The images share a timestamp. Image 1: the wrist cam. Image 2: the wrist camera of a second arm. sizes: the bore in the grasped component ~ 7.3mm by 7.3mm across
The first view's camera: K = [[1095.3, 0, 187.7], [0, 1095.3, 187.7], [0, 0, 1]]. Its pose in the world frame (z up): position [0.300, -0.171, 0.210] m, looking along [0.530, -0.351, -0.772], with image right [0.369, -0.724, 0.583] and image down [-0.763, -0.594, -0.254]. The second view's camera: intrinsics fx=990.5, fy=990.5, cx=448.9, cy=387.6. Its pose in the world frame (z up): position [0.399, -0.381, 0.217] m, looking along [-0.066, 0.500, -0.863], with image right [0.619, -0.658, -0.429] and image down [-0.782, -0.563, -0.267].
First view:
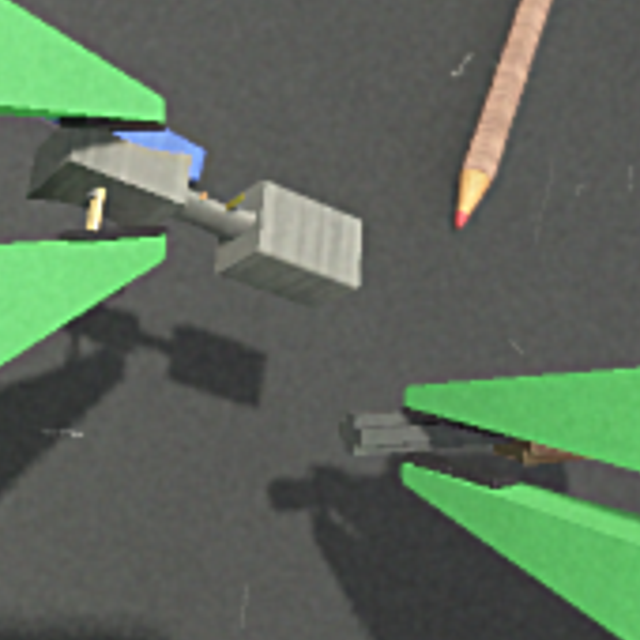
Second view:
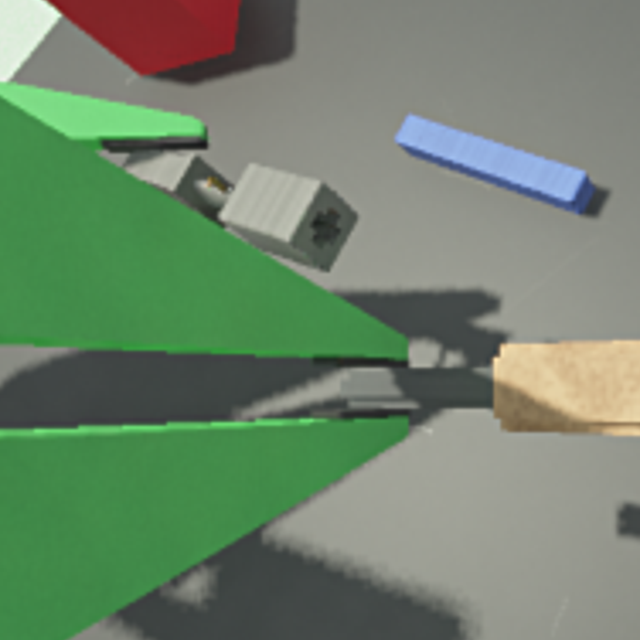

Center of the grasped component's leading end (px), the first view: (337,265)
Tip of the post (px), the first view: (349,433)
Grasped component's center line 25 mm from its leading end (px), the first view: (211,216)
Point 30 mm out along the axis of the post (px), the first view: (190,444)
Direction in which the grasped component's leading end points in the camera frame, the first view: [0.85, 0.34, 0.41]
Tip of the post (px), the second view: (353,388)
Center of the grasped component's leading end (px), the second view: (326,228)
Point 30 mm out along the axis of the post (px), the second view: (242,388)
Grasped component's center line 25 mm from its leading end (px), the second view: (238,201)
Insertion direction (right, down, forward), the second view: [0.79, 0.00, -0.61]
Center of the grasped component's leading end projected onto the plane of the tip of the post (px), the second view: (345,225)
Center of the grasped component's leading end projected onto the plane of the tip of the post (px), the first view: (362,265)

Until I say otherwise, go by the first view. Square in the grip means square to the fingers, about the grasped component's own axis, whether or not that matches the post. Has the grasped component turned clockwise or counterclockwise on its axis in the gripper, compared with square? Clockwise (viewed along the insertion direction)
Counterclockwise

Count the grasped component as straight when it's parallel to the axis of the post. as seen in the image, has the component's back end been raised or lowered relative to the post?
it's been raised.

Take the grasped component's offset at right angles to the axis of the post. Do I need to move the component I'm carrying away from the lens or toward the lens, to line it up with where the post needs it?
I need to move it away from the lens.

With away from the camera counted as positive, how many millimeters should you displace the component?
6 mm

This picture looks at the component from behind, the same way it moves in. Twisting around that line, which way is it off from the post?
Counterclockwise.

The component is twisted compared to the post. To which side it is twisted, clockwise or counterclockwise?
Counterclockwise

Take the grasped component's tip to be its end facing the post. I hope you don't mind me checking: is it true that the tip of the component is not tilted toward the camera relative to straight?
Yes

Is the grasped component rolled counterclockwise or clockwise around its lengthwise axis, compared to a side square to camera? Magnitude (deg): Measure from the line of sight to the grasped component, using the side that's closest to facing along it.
31.0° counterclockwise
